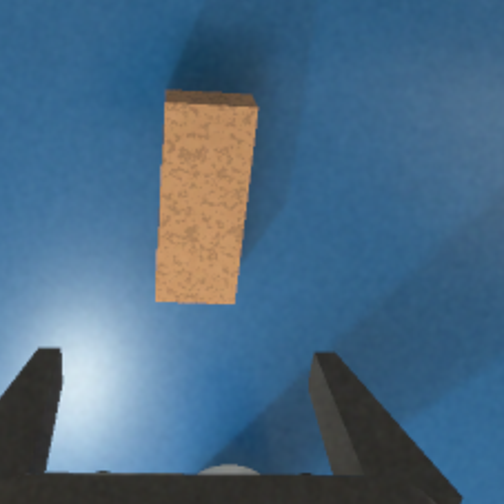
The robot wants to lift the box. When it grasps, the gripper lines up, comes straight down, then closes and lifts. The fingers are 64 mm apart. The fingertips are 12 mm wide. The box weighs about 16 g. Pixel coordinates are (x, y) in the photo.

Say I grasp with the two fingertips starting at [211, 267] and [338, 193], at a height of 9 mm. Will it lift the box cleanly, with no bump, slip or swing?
No
